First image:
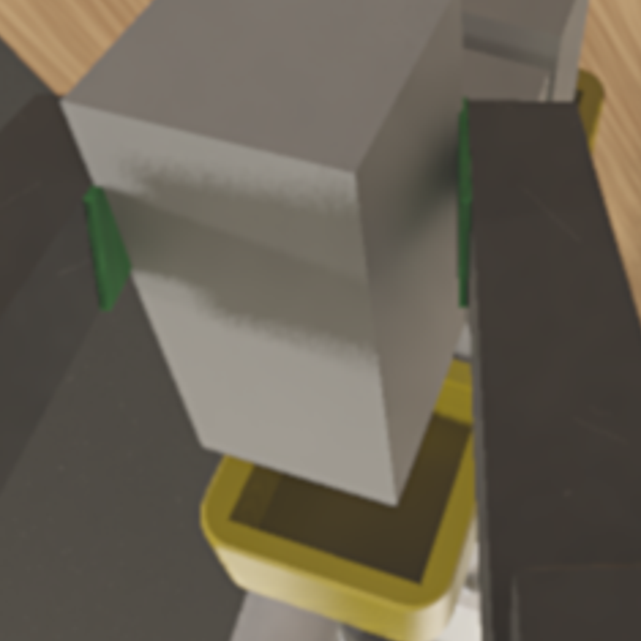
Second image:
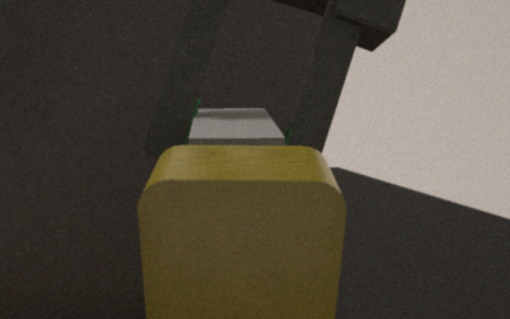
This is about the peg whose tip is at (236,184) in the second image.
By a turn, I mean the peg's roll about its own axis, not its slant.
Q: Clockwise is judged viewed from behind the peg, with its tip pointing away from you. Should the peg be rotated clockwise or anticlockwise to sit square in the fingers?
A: Anticlockwise

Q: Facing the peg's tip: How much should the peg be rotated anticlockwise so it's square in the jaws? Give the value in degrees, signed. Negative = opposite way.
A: -19

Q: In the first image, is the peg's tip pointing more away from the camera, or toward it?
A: Away

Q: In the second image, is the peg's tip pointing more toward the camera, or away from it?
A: Toward
